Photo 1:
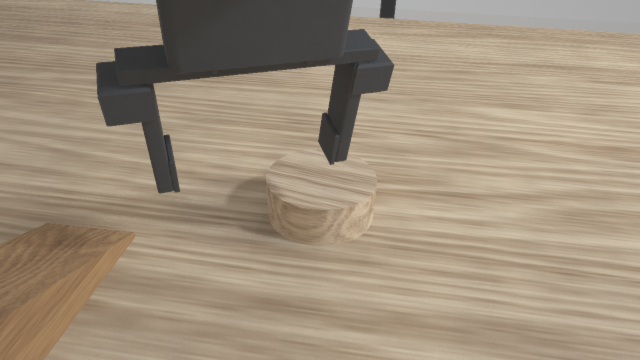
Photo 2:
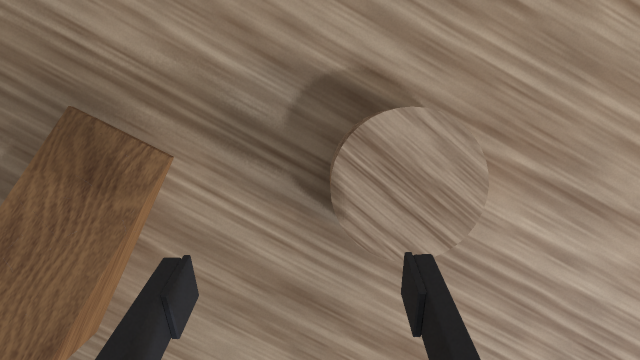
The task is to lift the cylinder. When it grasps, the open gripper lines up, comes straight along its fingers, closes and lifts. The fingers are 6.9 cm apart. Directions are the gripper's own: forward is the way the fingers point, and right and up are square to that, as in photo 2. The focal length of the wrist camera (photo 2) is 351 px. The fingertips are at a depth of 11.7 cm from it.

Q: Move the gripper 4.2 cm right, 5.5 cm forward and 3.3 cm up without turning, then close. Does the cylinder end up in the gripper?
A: Yes.

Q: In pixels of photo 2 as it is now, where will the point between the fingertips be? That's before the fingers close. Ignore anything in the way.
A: [398, 127]

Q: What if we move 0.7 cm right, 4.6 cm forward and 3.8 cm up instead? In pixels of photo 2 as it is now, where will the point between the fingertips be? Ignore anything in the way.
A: [318, 125]

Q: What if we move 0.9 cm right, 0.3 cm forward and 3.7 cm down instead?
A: [327, 344]

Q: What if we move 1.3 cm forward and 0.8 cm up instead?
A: [299, 232]
